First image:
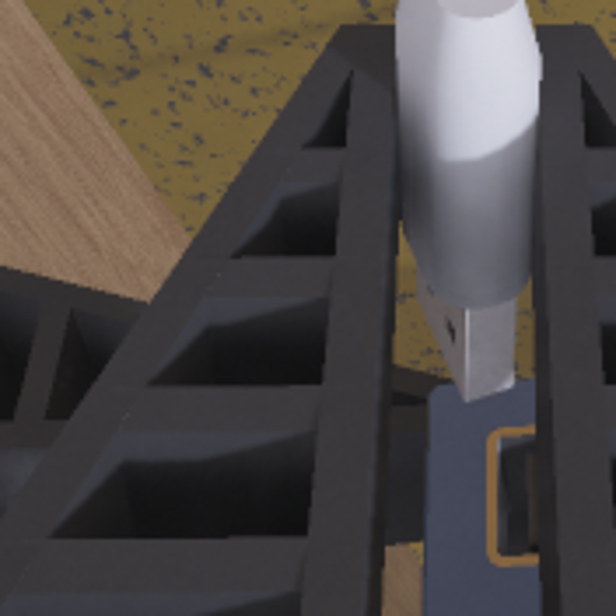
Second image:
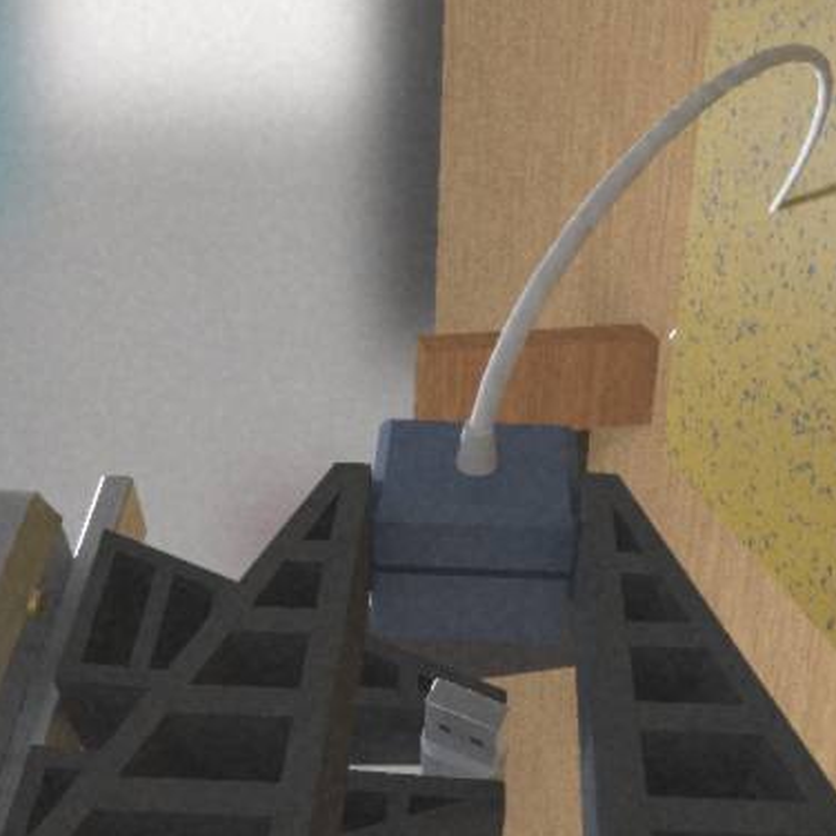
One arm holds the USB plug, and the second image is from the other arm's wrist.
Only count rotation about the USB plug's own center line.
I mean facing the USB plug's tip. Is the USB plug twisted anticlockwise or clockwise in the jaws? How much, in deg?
21.4° clockwise

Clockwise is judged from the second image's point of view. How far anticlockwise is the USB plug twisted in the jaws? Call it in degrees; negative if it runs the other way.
-21.4

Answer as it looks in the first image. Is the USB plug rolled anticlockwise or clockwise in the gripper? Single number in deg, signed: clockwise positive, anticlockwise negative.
-21.4

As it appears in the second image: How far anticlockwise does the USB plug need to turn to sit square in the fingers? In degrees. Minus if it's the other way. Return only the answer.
+21.4
